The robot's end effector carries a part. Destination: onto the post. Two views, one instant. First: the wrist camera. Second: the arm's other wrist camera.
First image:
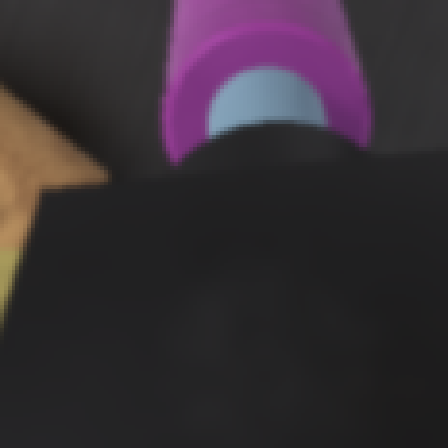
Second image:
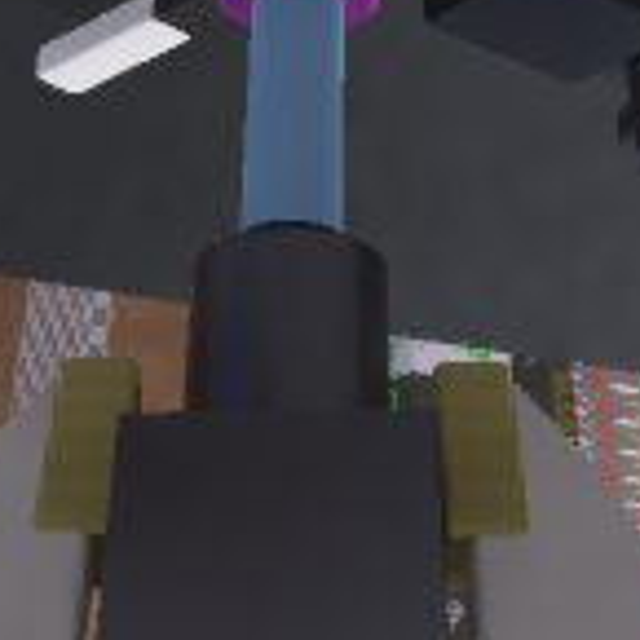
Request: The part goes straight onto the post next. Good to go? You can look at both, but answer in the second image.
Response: Yes. It's lined up and straight, so guide it straight on.
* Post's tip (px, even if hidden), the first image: (276, 235)
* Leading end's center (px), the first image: (277, 247)
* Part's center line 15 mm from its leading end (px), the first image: (285, 353)
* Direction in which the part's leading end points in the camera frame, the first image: [0.03, -0.37, 0.93]
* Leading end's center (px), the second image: (290, 264)
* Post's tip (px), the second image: (291, 240)
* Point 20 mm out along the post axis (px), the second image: (283, 505)
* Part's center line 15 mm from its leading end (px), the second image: (285, 462)
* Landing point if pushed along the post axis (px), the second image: (291, 240)
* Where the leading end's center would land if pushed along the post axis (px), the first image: (276, 234)
